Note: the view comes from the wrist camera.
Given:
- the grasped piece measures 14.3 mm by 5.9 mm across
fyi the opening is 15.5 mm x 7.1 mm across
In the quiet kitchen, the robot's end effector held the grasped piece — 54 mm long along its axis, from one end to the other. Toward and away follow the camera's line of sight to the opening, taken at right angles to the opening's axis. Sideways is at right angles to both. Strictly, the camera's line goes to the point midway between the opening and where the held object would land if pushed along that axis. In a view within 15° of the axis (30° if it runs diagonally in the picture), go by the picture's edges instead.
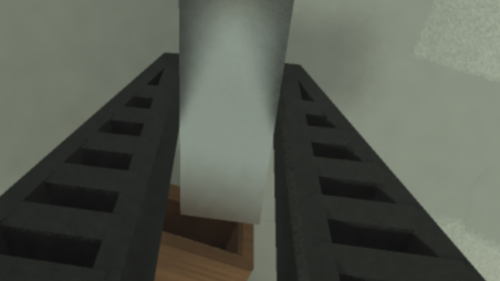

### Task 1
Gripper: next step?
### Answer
Swing the grasped piece's tail end 11.4° right and 9.5° away from the camera, pivoting on its leading end. Shift the grasped piece 2 mm left. Then slide it straight in.
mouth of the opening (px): (201,222)
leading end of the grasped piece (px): (220,204)
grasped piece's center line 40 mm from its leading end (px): (233,30)
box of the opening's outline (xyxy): [159, 195, 240, 252]
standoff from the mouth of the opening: 7 mm
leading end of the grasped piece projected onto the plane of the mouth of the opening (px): (210,228)
